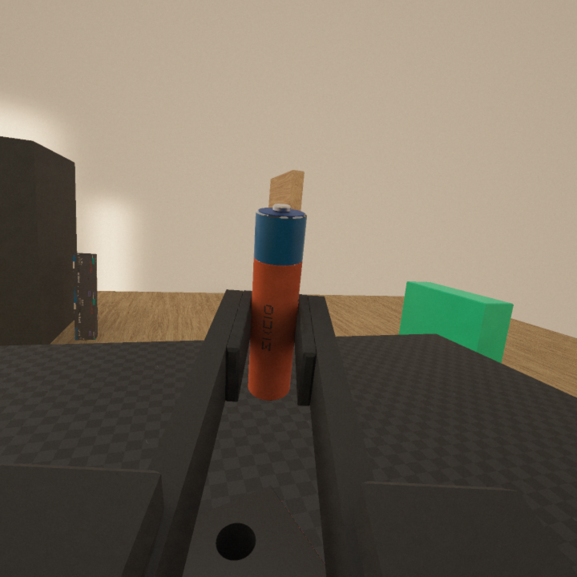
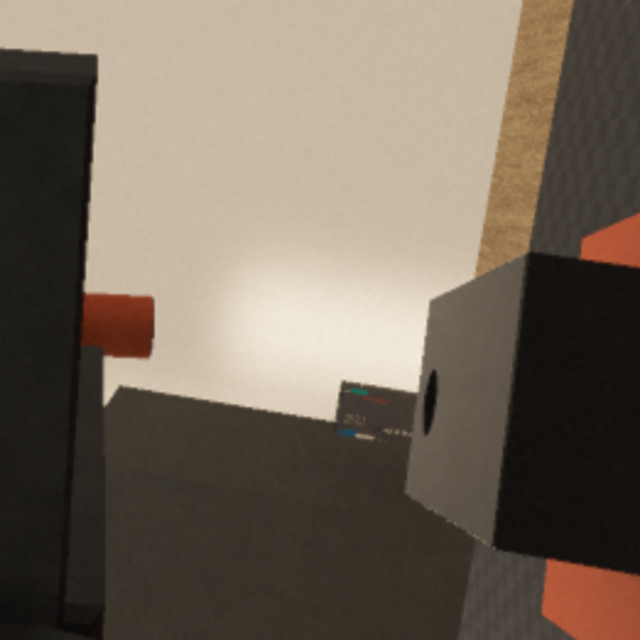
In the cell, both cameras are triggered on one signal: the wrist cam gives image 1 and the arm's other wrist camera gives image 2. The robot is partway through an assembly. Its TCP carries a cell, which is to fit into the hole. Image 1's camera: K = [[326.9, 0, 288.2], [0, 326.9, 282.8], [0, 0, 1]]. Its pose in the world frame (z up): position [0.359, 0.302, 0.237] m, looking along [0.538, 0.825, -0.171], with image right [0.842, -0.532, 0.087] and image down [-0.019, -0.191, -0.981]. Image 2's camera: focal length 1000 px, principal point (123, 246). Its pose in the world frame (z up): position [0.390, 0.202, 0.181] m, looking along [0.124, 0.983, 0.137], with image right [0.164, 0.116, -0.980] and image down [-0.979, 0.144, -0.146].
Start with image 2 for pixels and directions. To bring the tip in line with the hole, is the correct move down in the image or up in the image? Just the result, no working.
Down
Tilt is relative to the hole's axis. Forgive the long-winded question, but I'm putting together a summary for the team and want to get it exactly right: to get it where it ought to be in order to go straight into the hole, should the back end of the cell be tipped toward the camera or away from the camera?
Away
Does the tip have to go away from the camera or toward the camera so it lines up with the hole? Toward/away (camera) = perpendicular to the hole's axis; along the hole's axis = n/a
Away
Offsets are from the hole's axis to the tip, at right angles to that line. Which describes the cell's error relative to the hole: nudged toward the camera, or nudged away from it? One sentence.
It's nudged toward the camera.
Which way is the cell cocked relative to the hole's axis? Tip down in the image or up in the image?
Up
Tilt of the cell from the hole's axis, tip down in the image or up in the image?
Up
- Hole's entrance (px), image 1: (236, 540)
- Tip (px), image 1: (268, 387)
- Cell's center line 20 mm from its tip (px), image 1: (274, 316)
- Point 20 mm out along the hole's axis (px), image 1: (240, 477)
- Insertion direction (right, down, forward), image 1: [-0.09, 0.98, 0.17]
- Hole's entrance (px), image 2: (429, 402)
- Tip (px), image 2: (152, 327)
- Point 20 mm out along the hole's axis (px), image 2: (306, 381)
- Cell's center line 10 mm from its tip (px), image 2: (92, 324)
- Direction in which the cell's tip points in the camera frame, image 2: [1.00, 0.06, 0.05]
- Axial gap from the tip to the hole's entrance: 46.3 mm
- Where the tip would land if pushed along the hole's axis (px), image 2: (437, 373)
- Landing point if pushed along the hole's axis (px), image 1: (256, 542)
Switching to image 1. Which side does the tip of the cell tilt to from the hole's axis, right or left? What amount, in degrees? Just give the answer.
Right, 1°
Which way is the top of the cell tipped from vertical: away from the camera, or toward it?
toward
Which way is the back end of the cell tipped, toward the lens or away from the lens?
Toward the lens
